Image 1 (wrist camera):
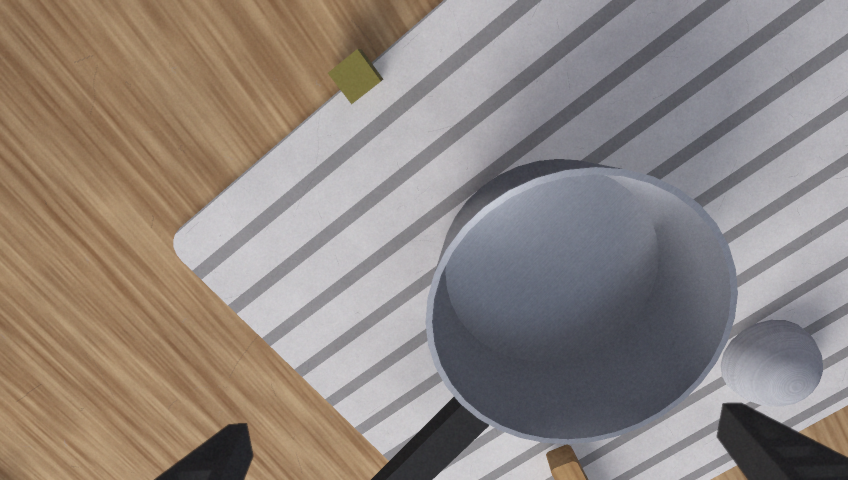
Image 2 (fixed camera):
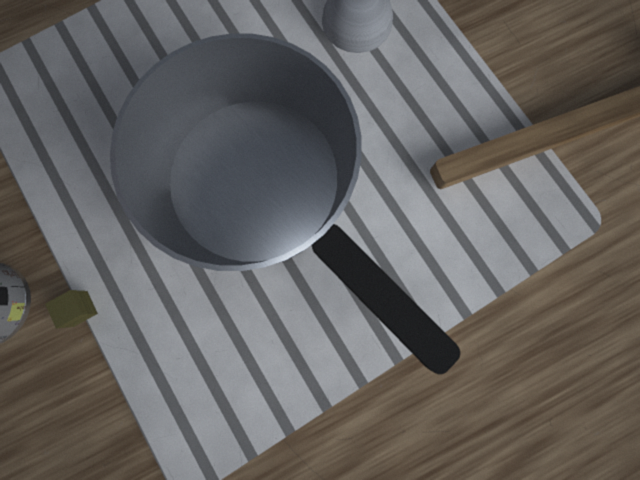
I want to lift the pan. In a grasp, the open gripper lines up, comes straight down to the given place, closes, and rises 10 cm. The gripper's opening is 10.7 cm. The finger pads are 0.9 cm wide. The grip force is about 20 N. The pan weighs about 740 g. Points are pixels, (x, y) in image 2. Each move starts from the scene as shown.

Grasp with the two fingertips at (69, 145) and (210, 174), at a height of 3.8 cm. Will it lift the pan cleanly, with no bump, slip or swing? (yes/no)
no

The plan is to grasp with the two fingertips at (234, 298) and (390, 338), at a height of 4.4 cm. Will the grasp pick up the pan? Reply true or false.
false

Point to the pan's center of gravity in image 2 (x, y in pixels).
(253, 174)
